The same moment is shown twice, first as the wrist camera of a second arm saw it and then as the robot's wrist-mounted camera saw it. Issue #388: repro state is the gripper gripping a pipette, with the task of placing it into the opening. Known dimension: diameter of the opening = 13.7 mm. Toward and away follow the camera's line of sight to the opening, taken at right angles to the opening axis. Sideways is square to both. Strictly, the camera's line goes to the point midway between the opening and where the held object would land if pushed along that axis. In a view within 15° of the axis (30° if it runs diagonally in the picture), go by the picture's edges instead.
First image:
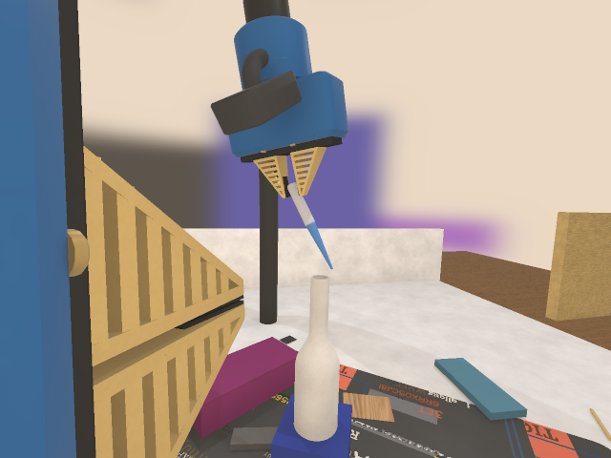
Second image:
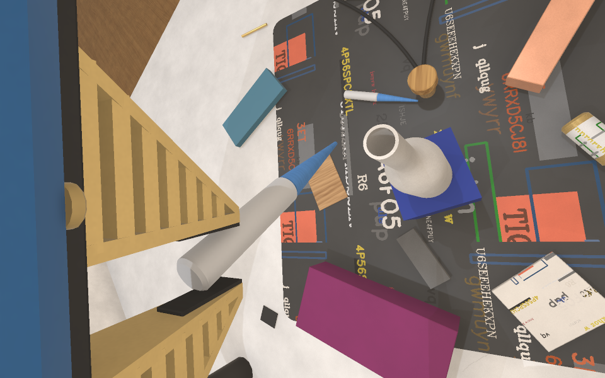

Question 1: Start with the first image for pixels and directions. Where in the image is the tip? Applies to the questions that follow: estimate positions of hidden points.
(332,269)
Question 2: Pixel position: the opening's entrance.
(320,277)
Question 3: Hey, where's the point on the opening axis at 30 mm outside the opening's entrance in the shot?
(321,243)
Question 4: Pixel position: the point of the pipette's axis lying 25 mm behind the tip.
(320,245)
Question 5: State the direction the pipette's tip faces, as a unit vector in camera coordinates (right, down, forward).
[0.42, 0.88, -0.20]
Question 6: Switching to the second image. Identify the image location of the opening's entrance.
(380,141)
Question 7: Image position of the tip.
(335,143)
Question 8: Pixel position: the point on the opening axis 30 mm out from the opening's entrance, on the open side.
(357,125)
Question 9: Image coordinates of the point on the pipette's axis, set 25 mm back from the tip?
(313,163)
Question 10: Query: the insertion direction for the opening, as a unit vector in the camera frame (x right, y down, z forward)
[0.53, 0.09, 0.85]
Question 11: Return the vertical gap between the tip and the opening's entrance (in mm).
3
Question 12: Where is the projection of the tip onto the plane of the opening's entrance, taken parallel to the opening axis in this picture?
(337,144)
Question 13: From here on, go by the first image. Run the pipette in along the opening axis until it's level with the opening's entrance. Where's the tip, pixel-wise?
(332,272)
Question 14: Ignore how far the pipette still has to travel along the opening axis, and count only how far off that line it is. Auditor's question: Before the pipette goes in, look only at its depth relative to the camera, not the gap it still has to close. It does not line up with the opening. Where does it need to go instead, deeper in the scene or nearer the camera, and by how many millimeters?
Nearer the camera, 19 mm
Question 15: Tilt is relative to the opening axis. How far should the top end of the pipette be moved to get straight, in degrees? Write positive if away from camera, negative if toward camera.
-17°
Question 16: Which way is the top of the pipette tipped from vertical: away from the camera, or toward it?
away
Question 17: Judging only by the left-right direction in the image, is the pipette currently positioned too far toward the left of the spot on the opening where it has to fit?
No
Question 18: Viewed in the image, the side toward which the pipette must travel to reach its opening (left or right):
Left
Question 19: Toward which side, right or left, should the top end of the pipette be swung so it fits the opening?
right
